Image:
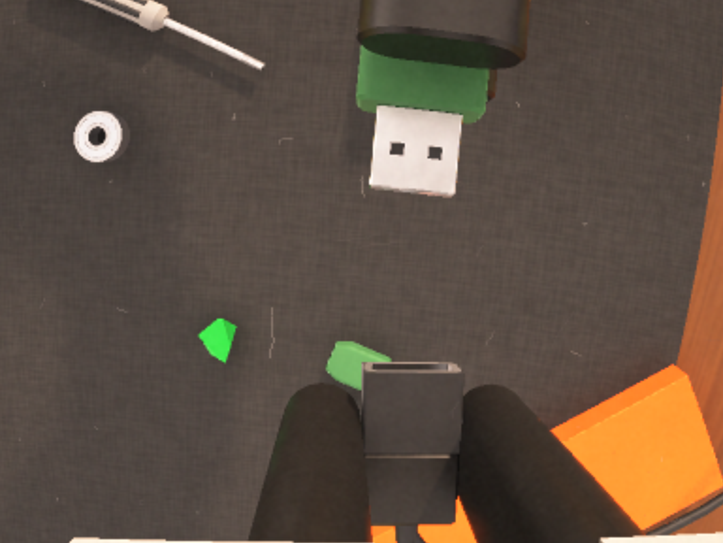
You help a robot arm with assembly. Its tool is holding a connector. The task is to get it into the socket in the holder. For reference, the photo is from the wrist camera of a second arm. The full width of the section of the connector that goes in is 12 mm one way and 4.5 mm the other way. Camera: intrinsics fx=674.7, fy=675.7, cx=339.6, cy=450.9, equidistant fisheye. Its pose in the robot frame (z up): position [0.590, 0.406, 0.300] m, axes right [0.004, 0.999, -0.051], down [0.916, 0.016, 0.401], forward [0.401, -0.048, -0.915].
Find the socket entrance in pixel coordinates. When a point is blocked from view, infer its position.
(411, 367)
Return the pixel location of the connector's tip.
(411, 191)
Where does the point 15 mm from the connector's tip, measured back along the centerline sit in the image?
(421, 91)
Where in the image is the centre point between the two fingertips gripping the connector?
(433, 73)
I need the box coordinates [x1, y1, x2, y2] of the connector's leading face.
[369, 185, 455, 197]
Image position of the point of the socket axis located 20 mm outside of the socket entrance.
(414, 240)
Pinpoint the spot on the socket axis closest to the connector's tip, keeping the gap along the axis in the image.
(414, 194)
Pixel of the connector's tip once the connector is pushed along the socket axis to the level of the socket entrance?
(408, 376)
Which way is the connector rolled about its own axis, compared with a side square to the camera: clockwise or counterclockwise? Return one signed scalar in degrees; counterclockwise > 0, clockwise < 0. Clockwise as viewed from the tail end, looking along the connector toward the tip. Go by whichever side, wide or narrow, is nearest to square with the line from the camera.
2
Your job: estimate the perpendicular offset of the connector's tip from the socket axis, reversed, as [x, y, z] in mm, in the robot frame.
[0.6, 0.9, -6.7]
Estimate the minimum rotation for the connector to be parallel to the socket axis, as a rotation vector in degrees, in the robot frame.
[0, 2, 5]
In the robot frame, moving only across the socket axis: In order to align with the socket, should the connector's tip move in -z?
Yes
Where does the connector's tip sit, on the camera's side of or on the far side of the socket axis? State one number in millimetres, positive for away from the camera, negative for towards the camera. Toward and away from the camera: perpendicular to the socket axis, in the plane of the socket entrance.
-7
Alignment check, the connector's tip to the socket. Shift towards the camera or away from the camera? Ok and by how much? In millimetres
Away, 7 mm
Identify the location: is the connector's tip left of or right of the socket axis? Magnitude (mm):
Left, 1 mm
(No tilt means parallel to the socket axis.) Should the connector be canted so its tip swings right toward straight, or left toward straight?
Right
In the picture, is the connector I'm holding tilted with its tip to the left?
Yes
